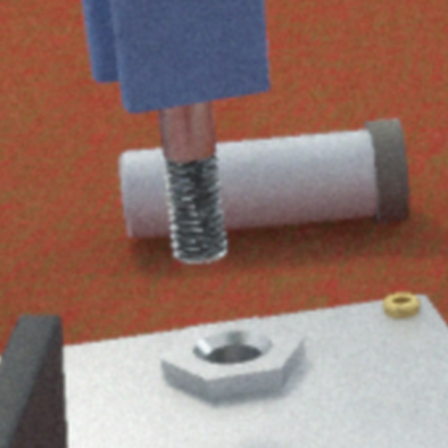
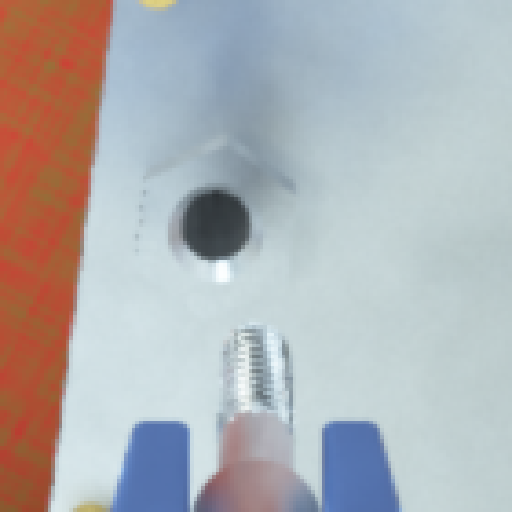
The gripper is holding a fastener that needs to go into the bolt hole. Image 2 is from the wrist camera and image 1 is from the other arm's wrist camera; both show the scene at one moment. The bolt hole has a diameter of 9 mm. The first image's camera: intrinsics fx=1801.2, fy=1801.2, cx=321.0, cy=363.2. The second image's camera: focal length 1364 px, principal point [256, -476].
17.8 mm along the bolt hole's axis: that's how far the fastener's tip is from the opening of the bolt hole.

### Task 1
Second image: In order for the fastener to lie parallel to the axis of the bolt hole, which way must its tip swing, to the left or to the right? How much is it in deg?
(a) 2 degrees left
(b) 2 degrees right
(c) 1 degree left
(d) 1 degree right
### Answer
a

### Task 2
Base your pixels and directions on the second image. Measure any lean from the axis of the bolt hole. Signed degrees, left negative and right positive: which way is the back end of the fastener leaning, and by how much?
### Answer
-2°

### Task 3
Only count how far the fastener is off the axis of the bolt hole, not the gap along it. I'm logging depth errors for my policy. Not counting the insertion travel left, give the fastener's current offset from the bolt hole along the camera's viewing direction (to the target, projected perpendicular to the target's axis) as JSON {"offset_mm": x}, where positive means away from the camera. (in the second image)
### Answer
{"offset_mm": 4.8}

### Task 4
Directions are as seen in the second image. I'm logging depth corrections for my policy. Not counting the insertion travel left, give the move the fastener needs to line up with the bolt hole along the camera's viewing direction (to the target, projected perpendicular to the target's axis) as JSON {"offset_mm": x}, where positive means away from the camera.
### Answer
{"offset_mm": -4.8}

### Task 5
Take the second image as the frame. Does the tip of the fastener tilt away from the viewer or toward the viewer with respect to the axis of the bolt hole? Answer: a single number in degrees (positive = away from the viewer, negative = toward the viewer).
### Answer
0
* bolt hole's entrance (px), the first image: [232, 347]
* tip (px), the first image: [200, 254]
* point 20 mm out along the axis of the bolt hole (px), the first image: [221, 225]
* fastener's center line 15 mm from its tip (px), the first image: [190, 155]
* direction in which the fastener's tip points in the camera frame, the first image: [0.07, 0.91, 0.40]
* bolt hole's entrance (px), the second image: [216, 232]
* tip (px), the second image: [256, 354]
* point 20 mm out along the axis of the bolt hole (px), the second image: [216, 325]
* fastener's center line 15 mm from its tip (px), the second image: [256, 444]
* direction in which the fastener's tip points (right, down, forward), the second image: [0.00, 0.00, 1.00]
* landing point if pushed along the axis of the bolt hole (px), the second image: [251, 269]
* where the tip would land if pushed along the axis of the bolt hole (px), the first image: [211, 364]

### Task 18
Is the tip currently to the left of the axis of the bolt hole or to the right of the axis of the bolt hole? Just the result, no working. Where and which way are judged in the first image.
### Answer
left

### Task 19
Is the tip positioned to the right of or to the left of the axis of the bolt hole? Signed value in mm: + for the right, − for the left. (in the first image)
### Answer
-3.4
